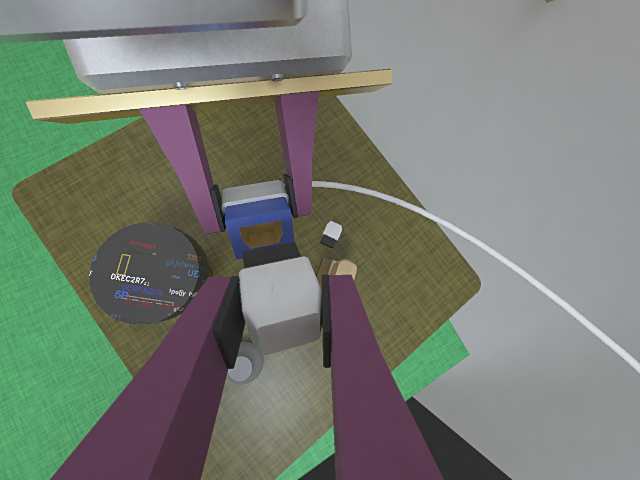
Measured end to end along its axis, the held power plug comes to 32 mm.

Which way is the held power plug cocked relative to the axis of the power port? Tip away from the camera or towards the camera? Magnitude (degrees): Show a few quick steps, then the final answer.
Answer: If it were straight, the held power plug would be seen about 40° from end-on
It's seen about 40° from end-on
Its back end leans 40 - 40 = 0°
Answer: 0°
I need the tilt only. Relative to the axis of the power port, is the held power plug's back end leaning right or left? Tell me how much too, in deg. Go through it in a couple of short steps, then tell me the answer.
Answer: Tip at (271, 259)
30 mm back along its center line: (289, 329)
If it were straight, that would be at (286, 330)
The difference has a component of 2.9 px right
At about 3.8 px/mm, that's 2.9 / 3.8 = 0.8 mm
Its back end leans asin(0.8 / 30) = 2° that way, so its tip points left
Answer: Right, 2°
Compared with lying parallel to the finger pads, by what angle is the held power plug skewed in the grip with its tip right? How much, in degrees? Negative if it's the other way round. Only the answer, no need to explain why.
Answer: -17
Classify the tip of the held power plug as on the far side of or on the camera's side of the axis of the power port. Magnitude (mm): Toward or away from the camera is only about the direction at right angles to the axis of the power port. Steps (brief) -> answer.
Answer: Tip at (271, 259), power port at (262, 235)
Gap along the axis ≈ 27.5 mm
Pushed straight in, it lands at (262, 219)
Its miss has a component of 15.7 px towards the camera
Scale that way ≈ 1.9 px/mm
Offset = 15.7 / 1.9 = 8.3 mm
Answer: Camera's side, 8.3 mm
